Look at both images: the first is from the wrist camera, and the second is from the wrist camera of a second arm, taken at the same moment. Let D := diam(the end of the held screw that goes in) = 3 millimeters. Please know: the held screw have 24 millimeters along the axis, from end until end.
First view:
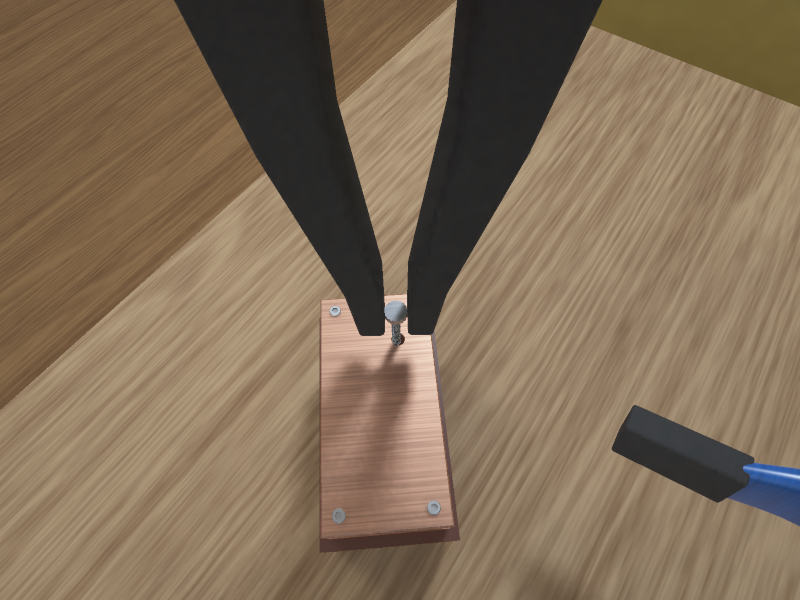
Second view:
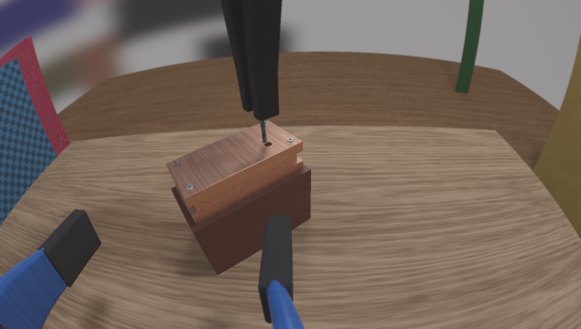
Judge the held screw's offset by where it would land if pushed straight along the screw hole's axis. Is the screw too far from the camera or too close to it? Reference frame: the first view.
Too close to the camera, by 1.7 mm.
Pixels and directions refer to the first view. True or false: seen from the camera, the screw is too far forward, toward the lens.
True
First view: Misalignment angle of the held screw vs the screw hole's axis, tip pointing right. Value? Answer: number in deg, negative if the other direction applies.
0
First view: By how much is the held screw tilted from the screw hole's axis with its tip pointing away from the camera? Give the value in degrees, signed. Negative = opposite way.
0
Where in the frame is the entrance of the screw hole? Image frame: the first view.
(398, 339)
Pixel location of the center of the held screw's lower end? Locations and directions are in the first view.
(396, 341)
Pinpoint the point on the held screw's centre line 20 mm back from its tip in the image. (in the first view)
(395, 316)
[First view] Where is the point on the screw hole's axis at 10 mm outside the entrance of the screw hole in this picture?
(397, 327)
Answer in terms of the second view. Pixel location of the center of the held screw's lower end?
(264, 141)
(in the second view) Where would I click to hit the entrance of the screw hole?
(268, 144)
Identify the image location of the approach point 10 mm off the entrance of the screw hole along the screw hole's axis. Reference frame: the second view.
(266, 130)
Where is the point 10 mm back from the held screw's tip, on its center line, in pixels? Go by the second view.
(263, 127)
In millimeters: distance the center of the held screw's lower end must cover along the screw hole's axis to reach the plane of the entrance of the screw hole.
2.0 mm
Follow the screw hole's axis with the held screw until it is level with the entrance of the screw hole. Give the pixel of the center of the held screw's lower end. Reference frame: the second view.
(265, 144)
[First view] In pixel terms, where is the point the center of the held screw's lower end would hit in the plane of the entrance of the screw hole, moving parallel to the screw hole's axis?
(396, 343)
